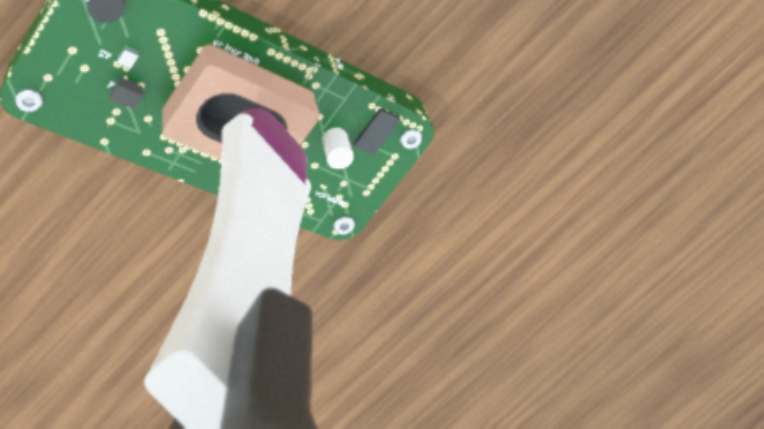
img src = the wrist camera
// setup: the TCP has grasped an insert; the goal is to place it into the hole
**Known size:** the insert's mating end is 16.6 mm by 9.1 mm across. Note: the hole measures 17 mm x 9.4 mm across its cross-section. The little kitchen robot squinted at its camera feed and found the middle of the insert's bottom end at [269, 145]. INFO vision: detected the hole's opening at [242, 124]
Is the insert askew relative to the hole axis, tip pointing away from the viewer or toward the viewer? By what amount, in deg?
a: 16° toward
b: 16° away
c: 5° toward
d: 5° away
b
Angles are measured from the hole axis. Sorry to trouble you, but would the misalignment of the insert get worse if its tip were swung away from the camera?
Yes
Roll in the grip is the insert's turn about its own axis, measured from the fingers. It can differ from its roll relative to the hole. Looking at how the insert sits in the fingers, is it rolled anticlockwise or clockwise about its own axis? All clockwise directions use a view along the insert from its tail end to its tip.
clockwise
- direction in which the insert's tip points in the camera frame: [-0.06, -0.20, 0.98]
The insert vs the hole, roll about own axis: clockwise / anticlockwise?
clockwise
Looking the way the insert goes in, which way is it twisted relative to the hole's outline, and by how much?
Clockwise, 18°
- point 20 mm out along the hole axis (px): [251, 191]
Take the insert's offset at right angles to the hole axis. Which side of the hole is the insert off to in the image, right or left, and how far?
Right, 4 mm
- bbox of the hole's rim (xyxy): [200, 96, 283, 151]
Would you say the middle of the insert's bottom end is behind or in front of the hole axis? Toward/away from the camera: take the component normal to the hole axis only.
in front
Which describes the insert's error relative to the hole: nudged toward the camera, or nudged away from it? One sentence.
It's nudged toward the camera.
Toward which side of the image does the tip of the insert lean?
Right
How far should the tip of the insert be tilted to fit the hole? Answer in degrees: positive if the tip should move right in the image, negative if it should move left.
-7°
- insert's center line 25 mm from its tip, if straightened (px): [285, 239]
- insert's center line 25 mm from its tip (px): [259, 205]
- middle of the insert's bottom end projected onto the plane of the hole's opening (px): [263, 114]
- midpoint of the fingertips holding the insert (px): [239, 364]
